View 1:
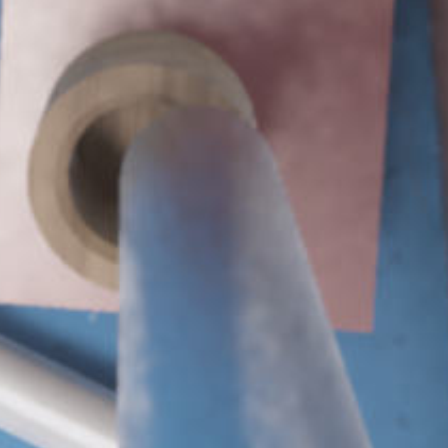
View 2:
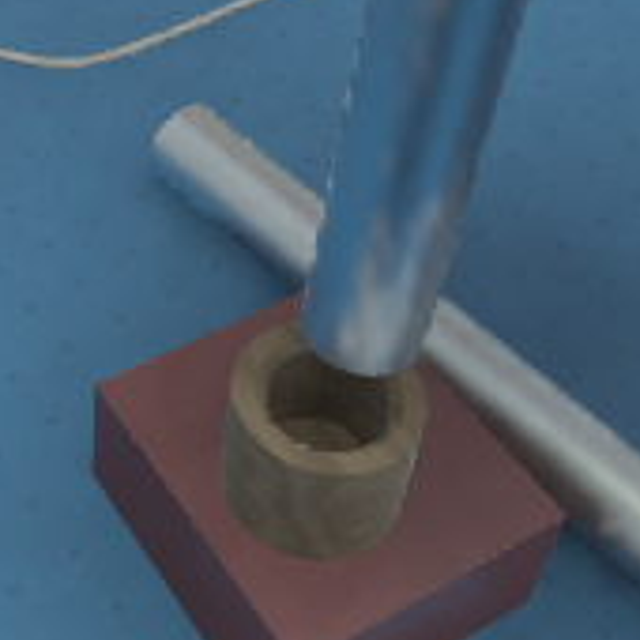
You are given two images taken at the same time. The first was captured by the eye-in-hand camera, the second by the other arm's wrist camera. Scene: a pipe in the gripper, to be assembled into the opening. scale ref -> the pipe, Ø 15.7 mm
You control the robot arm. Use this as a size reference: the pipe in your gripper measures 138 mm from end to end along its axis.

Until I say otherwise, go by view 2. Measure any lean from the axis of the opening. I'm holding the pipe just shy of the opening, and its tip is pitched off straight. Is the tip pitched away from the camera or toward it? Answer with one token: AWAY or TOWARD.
TOWARD
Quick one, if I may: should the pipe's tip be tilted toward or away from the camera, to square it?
Away
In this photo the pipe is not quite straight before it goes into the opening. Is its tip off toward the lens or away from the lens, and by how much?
Toward the lens, 2°
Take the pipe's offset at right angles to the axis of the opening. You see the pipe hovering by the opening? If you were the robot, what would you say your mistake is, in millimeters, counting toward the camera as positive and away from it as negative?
-5.7 mm
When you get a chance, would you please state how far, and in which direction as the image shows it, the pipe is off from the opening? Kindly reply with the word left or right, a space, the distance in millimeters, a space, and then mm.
right 2.2 mm
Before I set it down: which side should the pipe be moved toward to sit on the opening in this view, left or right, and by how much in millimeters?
Left, 2.2 millimeters
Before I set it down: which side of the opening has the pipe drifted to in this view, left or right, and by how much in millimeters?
Right, 2.2 millimeters
